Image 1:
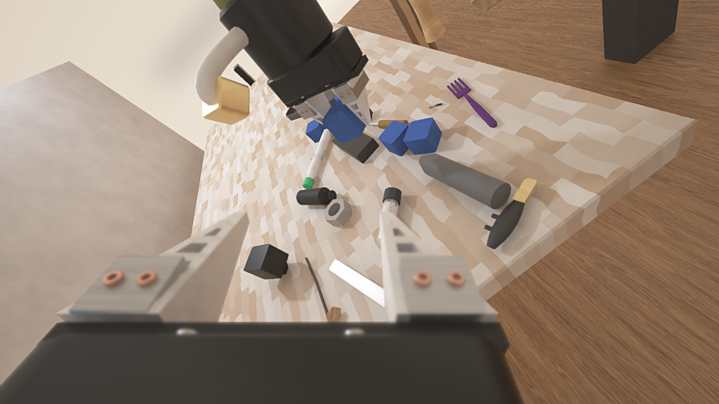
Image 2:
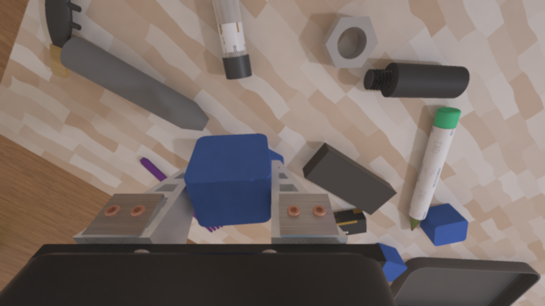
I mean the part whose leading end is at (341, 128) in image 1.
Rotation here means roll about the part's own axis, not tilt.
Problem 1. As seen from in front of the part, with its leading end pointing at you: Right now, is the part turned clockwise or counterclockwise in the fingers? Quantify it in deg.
5° counterclockwise
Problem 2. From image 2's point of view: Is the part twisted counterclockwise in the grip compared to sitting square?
Yes
